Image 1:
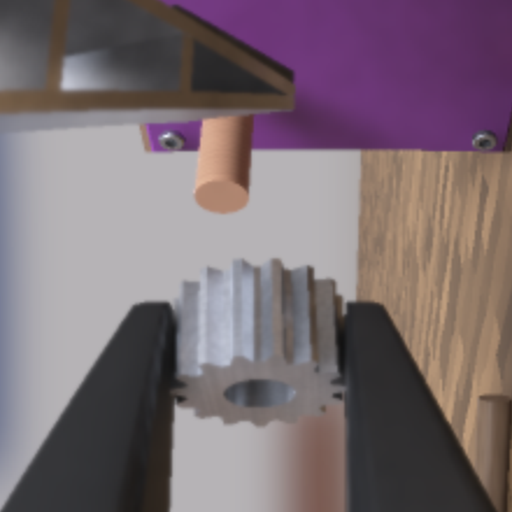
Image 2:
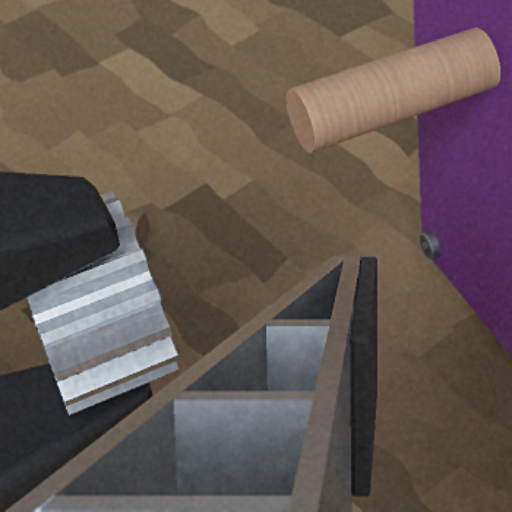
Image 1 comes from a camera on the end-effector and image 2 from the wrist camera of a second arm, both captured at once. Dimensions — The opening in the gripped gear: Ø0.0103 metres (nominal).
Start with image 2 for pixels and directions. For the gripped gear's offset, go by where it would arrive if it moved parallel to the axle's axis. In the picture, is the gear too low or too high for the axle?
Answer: It's too low in the picture.
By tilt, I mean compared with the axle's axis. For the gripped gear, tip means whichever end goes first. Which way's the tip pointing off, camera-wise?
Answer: Toward the camera.
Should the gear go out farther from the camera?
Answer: Yes
